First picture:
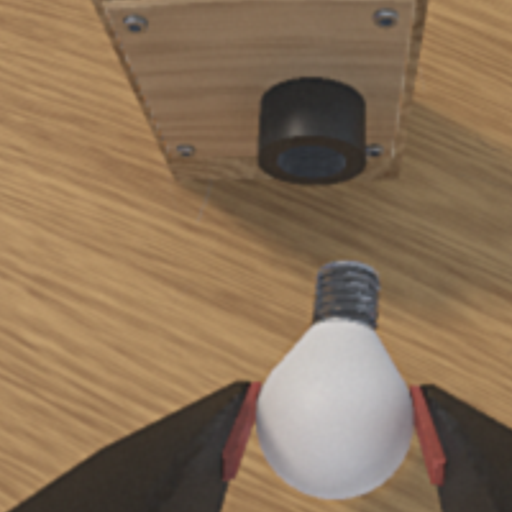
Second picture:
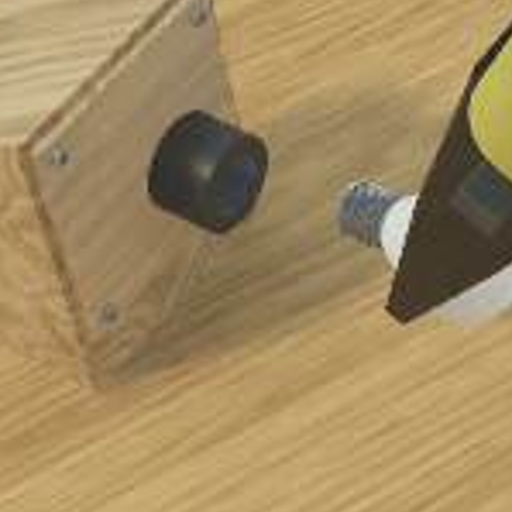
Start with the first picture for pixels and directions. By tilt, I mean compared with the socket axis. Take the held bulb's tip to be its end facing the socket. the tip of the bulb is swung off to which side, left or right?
right

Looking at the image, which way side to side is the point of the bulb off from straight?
Right

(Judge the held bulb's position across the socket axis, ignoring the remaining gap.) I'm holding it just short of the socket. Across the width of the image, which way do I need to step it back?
To the left.

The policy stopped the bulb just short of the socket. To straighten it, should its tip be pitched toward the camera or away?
Its tip should be pitched toward the camera.
